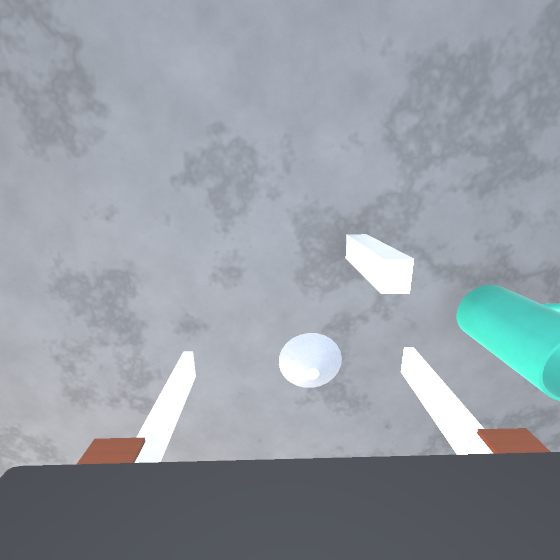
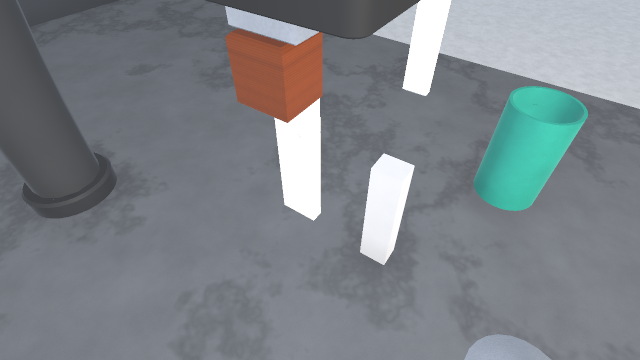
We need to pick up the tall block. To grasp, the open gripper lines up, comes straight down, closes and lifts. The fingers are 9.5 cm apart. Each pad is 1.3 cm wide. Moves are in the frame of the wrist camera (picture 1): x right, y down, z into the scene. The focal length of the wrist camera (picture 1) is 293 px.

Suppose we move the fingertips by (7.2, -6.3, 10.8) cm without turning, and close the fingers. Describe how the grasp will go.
It's held firmly, and lifts cleanly.

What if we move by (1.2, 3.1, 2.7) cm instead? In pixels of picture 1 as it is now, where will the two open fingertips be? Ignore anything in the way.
(231, 405) and (403, 401)

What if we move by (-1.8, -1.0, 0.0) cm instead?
(156, 340) and (363, 336)

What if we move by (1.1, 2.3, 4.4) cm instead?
(234, 380) and (390, 376)

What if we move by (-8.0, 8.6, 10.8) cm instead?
(136, 430) and (251, 427)

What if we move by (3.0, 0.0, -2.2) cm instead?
(258, 379) and (504, 374)

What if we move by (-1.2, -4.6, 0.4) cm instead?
(171, 263) and (372, 259)

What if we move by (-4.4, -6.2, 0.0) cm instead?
(99, 227) and (306, 224)

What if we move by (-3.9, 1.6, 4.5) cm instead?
(152, 368) and (308, 365)
